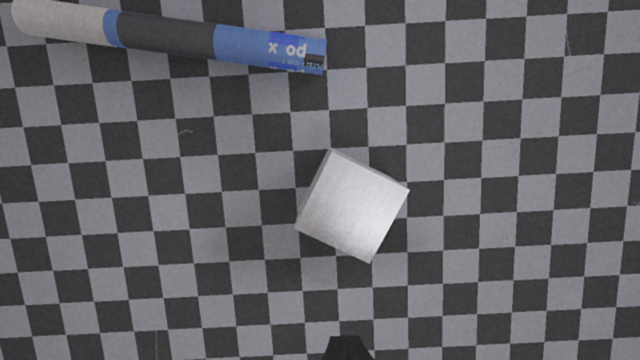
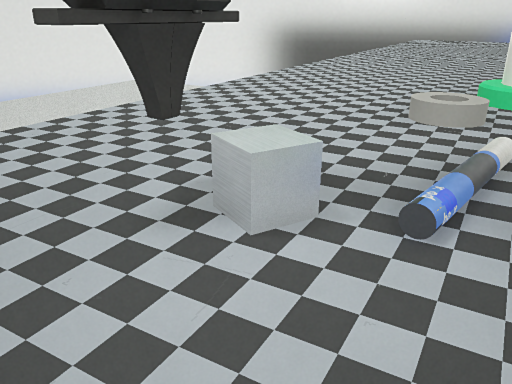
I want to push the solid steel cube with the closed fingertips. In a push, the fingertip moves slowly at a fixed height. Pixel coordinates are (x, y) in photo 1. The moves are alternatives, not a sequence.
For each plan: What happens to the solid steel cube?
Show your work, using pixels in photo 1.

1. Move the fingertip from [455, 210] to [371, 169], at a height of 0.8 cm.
Center of mass: [347, 199]
Looking along the push, its line passes 1.8 cm right of the center of mass.
Pushing on the right turns it counterclockwise.
Answer: It slides, and turns counterclockwise by about 45° (seen from above).

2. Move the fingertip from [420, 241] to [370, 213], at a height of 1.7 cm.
Center of mass: [347, 199]
The line of the push goes through the center of mass.
That leaves almost no lever to turn it.
Answer: It slides along with almost no turn.
